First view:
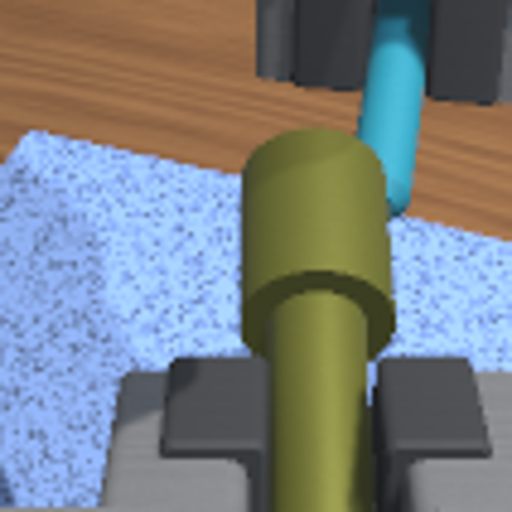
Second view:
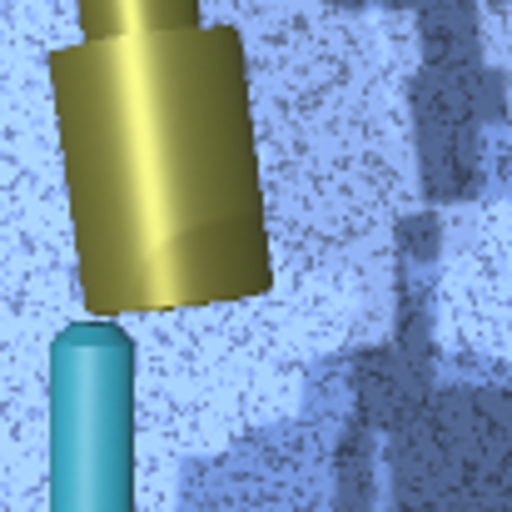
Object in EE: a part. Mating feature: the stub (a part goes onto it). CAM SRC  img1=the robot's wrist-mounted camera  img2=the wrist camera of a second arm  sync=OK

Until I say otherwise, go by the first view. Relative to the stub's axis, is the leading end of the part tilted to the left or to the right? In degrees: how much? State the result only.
8° left
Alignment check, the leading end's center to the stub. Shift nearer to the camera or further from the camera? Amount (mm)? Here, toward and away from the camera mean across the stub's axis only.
4 mm further
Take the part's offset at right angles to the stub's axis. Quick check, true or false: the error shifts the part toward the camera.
True
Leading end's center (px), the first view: (313, 180)
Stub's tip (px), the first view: (376, 207)
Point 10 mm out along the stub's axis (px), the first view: (366, 274)
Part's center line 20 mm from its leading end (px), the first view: (317, 326)
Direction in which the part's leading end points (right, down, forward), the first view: [0.02, -0.79, 0.61]
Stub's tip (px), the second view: (93, 322)
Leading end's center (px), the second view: (179, 301)
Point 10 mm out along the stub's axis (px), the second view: (93, 196)
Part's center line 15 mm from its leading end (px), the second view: (152, 105)
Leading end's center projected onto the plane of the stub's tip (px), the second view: (179, 329)
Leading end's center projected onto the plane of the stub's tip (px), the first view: (315, 166)
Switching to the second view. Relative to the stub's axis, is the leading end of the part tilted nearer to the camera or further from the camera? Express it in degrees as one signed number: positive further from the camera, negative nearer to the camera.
0
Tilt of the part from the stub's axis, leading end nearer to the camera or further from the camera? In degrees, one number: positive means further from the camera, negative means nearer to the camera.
0
